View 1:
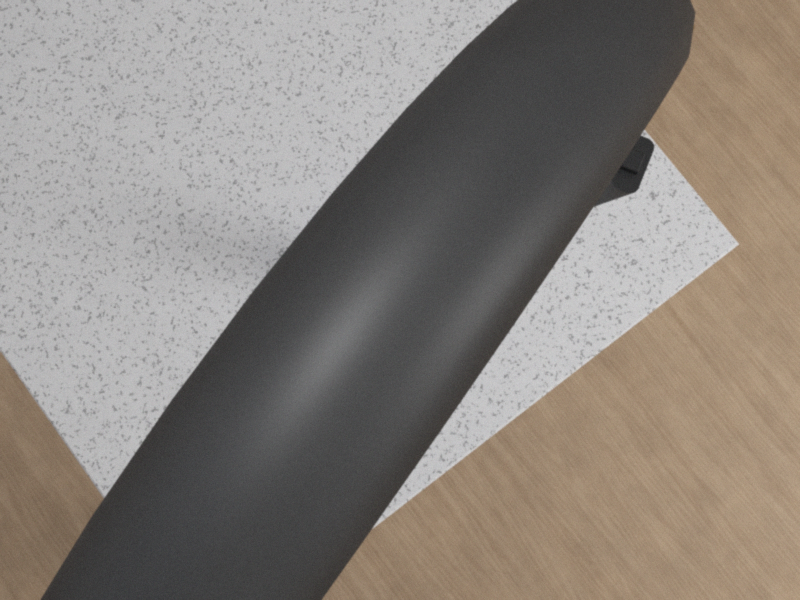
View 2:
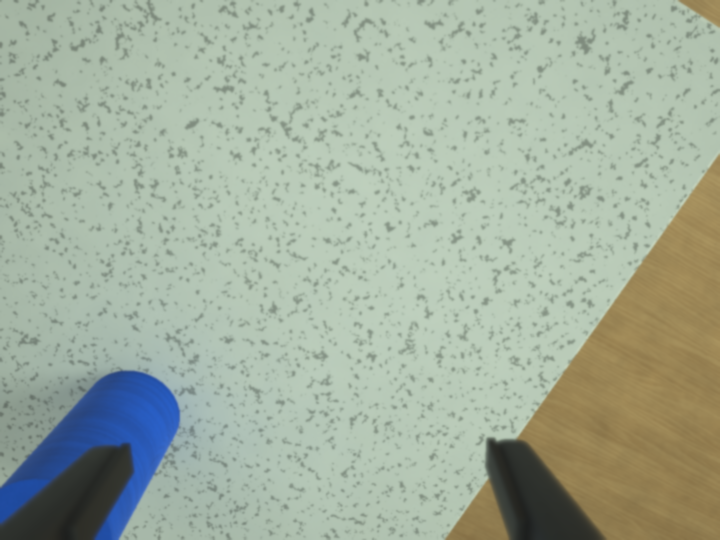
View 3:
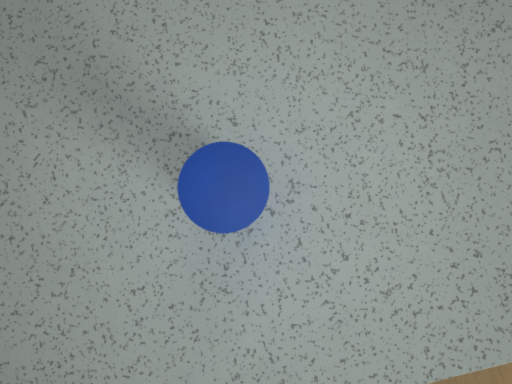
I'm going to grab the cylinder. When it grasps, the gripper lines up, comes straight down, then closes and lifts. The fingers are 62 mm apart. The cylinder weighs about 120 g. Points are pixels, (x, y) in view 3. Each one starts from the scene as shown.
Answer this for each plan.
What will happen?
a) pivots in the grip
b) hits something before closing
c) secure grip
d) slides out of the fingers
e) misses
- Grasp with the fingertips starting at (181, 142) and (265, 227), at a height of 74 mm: c
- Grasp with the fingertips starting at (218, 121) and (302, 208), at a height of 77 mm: d
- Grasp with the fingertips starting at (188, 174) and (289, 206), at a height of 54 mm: c
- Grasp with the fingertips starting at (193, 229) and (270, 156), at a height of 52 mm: c
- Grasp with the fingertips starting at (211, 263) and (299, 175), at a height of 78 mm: d
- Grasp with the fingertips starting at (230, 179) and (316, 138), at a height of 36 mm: b
